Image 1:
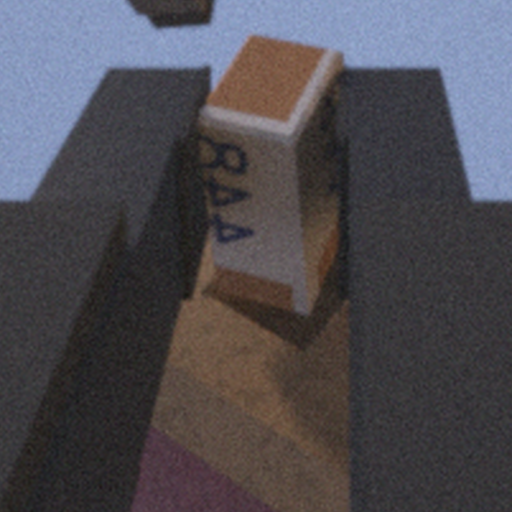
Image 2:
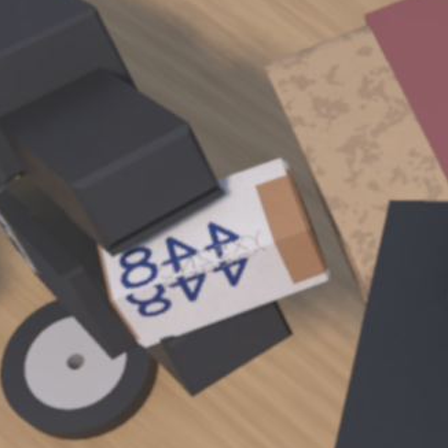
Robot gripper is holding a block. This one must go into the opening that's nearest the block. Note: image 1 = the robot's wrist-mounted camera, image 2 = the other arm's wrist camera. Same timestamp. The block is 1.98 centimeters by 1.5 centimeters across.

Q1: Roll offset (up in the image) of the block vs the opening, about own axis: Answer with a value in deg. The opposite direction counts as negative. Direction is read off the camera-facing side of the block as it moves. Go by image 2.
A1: 15
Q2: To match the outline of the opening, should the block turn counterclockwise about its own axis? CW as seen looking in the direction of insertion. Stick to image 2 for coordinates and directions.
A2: no
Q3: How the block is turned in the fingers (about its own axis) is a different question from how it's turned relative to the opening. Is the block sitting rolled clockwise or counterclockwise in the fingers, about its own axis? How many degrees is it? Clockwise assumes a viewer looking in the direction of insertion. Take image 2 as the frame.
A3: clockwise, 19°
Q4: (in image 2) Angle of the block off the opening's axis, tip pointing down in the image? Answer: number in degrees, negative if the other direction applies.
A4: 3
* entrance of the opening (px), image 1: [299, 268]
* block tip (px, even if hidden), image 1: [286, 256]
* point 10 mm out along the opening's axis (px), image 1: [297, 224]
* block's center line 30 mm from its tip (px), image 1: [273, 119]
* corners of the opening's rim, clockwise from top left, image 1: [295, 199], [387, 246], [303, 349], [206, 291]
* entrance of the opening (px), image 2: [332, 219]
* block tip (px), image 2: [308, 217]
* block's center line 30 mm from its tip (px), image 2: [154, 273]
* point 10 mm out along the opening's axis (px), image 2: [283, 240]
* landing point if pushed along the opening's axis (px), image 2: [328, 209]
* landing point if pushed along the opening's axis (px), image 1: [287, 273]
